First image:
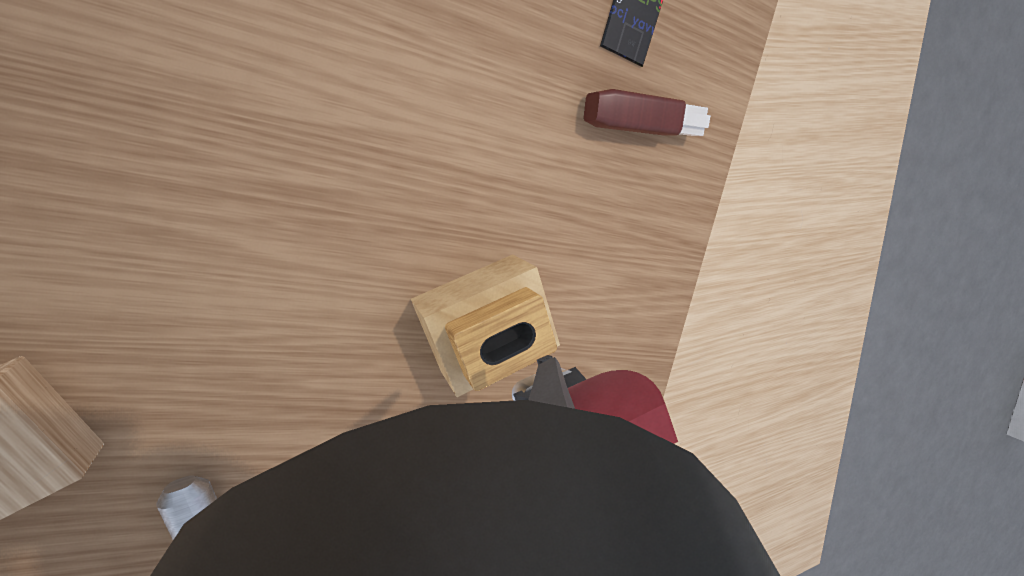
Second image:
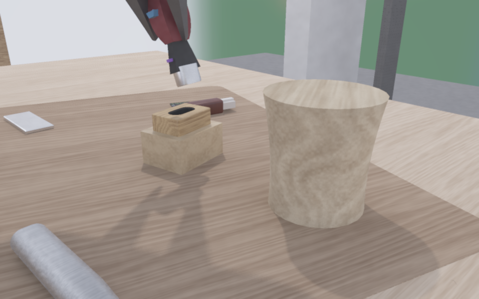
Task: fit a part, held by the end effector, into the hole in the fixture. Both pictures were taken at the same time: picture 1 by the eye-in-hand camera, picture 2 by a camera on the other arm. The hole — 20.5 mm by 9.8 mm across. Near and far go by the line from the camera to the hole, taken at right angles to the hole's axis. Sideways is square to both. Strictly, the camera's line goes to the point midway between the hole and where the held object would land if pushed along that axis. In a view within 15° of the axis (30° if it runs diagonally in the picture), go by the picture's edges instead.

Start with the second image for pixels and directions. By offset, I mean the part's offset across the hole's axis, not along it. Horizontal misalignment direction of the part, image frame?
right

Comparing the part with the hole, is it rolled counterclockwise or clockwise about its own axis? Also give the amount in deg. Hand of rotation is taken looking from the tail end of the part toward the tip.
4° clockwise

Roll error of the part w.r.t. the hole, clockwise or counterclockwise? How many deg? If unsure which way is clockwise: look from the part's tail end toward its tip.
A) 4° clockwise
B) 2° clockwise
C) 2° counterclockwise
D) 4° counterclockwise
A

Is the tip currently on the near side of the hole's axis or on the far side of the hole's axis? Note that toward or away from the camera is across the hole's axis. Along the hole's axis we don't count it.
Near side

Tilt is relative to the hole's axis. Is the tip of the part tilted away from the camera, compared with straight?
No

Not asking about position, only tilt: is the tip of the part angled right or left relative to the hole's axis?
Right

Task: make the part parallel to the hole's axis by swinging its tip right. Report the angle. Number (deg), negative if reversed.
-14

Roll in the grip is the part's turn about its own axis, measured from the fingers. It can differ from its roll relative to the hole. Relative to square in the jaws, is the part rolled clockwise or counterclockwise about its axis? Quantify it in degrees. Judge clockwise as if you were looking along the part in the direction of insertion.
20° clockwise

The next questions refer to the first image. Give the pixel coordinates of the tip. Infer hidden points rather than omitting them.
[538, 386]

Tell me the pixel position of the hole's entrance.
[508, 343]

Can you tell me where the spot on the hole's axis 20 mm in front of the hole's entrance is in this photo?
[532, 366]

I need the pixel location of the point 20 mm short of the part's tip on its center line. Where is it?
[561, 397]

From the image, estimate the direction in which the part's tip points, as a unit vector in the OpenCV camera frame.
[-0.28, 0.04, 0.96]

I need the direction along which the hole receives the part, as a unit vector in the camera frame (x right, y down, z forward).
[-0.39, -0.26, 0.88]

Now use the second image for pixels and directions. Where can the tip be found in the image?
[189, 84]

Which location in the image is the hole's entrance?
[181, 110]

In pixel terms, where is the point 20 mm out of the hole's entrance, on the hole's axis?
[180, 82]

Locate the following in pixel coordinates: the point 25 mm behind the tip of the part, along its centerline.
[178, 46]

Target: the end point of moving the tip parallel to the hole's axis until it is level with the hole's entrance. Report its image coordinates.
[191, 112]

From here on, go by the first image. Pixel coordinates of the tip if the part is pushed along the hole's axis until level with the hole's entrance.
[515, 362]
